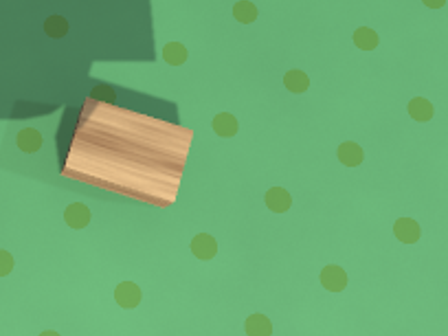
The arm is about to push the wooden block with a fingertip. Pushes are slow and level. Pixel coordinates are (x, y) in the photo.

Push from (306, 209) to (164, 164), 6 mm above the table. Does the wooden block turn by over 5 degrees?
No.
